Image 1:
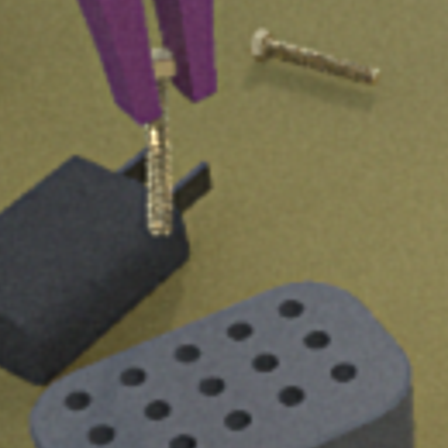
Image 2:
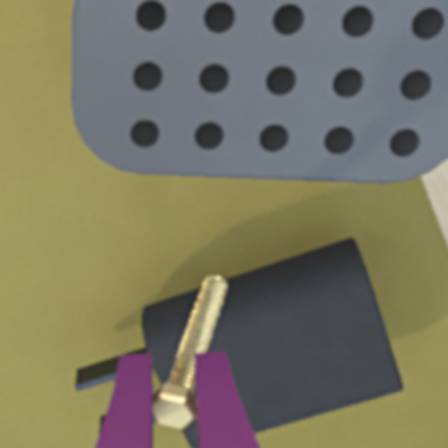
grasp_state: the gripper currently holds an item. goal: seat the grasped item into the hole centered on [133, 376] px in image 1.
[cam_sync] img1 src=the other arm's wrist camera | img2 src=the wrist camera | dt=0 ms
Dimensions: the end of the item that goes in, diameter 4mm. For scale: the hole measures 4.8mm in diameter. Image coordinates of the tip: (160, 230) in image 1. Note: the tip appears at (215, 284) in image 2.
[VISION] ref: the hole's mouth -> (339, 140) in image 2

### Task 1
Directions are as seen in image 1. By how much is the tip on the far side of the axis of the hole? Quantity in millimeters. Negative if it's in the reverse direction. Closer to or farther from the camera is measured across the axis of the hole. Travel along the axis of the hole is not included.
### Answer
27

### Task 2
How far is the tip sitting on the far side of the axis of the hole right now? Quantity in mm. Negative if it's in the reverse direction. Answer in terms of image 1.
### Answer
27

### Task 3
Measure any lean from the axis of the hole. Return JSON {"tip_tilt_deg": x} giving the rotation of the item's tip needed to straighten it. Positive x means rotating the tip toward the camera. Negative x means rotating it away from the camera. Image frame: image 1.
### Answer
{"tip_tilt_deg": -14}

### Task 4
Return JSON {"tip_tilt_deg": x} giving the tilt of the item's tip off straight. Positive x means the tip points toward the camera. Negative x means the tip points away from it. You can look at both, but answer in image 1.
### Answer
{"tip_tilt_deg": 14}

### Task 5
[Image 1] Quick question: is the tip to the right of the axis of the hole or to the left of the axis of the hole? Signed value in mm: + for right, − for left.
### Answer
11

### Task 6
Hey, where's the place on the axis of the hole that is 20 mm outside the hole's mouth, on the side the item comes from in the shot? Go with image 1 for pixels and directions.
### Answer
(109, 288)

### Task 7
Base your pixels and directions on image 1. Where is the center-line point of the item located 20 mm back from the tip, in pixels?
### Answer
(157, 119)

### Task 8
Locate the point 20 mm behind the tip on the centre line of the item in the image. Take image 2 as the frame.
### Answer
(188, 363)

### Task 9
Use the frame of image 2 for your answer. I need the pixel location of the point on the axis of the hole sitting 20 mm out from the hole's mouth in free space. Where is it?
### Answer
(361, 190)

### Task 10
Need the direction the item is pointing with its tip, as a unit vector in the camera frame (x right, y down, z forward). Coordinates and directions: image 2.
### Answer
[0.31, -0.64, 0.71]

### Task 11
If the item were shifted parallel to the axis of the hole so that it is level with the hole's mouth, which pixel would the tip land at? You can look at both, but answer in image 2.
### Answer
(213, 264)

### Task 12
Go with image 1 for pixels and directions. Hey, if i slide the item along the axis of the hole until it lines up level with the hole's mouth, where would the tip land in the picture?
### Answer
(167, 262)

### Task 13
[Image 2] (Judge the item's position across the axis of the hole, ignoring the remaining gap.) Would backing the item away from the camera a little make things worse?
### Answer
Yes

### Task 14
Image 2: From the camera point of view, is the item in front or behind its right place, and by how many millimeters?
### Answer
Behind, 16 mm
